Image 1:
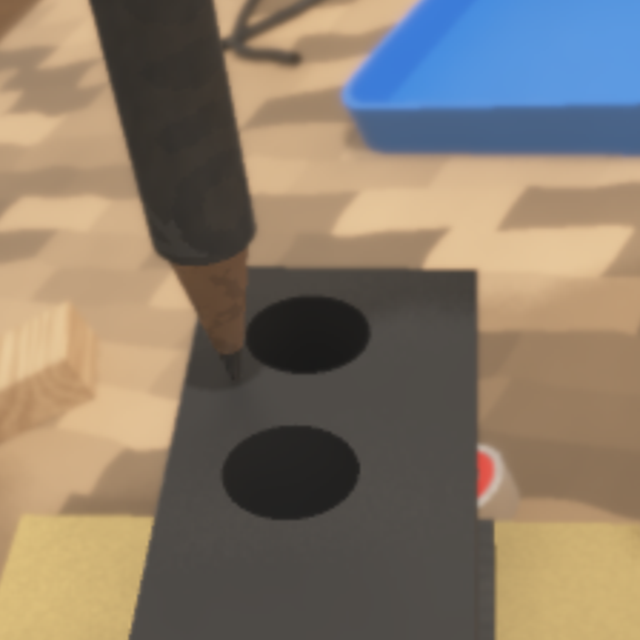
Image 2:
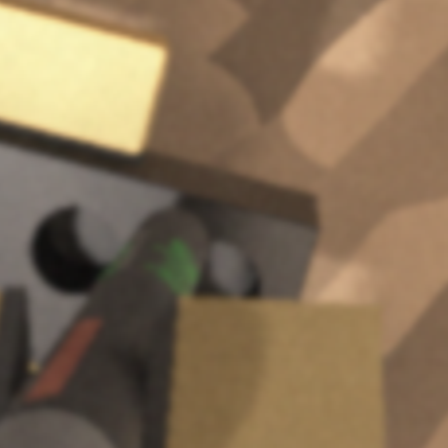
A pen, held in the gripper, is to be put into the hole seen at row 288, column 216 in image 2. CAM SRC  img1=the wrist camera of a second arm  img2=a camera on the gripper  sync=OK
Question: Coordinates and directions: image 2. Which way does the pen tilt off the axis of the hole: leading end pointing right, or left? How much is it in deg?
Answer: 0 deg
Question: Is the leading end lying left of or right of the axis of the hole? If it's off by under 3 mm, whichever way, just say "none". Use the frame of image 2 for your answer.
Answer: Left
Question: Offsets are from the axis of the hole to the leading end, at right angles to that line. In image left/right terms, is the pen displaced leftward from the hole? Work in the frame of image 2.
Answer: Yes
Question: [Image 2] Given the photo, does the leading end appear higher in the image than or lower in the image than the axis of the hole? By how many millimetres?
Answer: Higher, 7 mm
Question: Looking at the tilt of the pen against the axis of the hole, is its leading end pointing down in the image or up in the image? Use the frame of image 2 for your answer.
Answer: Down
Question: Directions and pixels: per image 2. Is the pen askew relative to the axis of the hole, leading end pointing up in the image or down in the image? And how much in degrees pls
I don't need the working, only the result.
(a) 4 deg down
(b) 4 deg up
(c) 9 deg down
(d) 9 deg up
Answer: a
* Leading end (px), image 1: (236, 377)
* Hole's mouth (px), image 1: (308, 333)
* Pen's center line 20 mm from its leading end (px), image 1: (191, 178)
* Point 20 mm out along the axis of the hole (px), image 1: (290, 133)
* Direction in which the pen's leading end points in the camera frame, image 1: [0.07, 0.62, 0.78]
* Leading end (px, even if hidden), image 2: (177, 230)
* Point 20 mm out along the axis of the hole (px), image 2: (210, 323)
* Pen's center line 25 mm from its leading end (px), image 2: (165, 254)
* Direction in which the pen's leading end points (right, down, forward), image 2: [0.06, -0.26, 0.96]
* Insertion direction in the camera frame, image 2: [0.05, -0.32, 0.95]
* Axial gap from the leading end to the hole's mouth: 0 mm
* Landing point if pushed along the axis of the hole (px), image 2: (177, 230)
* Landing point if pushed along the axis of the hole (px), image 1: (236, 378)
